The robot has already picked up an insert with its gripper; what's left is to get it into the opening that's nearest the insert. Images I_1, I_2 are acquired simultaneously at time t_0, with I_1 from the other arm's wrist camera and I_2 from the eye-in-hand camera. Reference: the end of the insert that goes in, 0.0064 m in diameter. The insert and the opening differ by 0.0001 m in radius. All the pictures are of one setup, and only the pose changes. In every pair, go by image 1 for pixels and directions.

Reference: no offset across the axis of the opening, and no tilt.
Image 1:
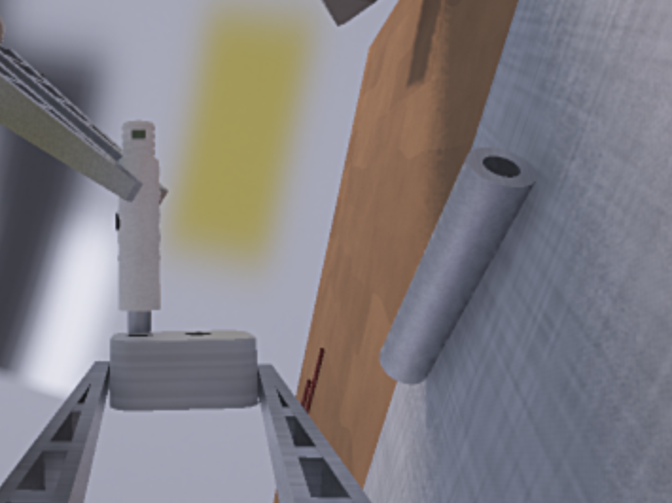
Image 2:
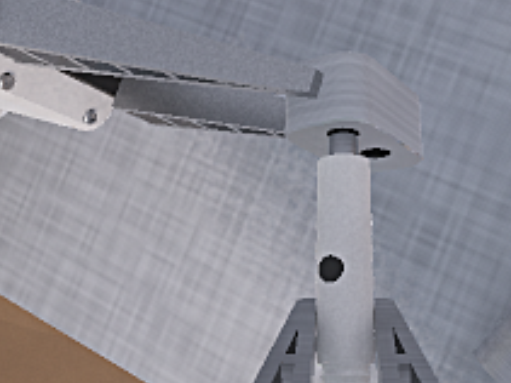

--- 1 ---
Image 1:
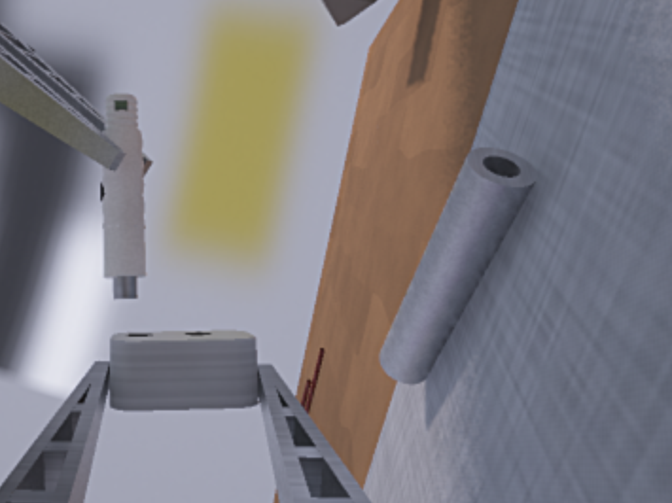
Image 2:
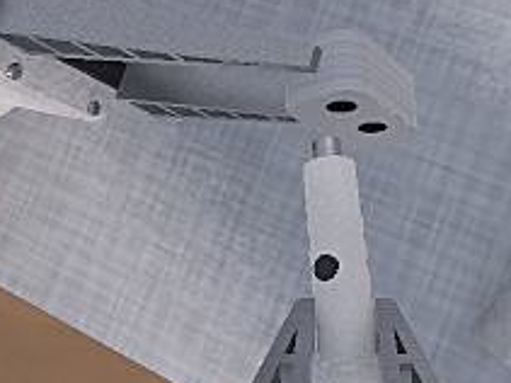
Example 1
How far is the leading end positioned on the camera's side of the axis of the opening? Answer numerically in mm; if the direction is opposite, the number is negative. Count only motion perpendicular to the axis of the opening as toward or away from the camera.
2.2
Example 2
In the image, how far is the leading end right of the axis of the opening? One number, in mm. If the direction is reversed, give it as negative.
-3.6
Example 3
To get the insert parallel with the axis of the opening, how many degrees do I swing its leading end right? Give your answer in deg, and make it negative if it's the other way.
-1
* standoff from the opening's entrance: 9.4 mm
